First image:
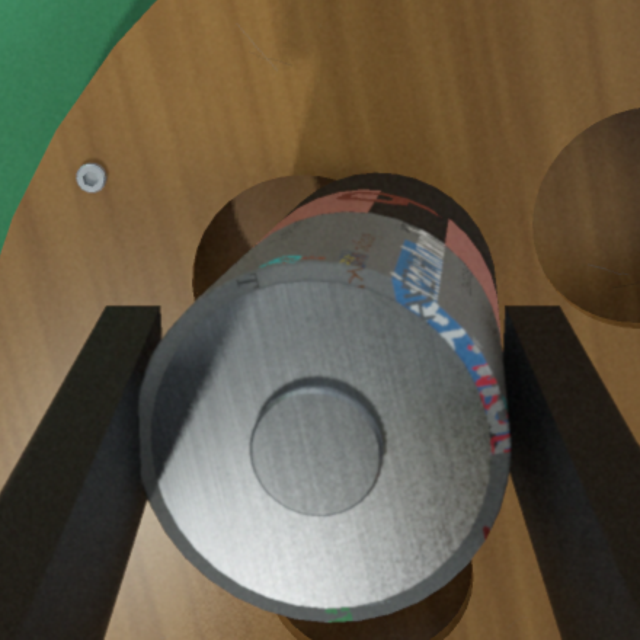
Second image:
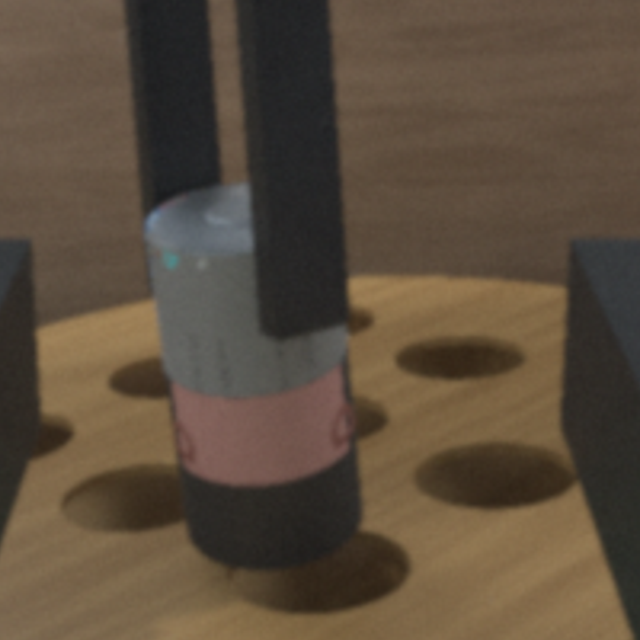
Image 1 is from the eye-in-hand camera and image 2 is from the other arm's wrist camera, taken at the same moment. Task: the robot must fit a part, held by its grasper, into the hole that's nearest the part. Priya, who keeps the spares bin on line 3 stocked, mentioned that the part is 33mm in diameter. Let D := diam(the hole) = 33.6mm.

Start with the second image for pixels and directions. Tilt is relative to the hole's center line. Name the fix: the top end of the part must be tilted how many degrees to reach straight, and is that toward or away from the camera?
8 degrees away from the camera
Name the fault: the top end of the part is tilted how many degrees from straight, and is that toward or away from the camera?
8 degrees toward the camera
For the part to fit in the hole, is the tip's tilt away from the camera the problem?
Yes
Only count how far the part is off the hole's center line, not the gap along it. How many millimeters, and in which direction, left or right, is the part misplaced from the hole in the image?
7.3 mm, left
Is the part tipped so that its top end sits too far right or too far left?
left
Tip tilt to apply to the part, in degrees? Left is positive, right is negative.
+2°
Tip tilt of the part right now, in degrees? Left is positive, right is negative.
-2°
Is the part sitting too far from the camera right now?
Yes
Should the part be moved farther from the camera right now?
No
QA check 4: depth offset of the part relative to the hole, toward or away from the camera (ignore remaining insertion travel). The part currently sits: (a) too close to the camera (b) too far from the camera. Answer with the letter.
b
